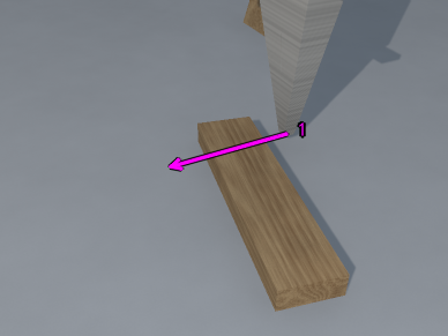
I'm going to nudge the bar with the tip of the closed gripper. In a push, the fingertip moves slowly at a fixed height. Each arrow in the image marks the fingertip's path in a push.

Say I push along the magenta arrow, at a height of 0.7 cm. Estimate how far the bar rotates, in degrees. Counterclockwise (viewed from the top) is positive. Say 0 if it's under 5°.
39
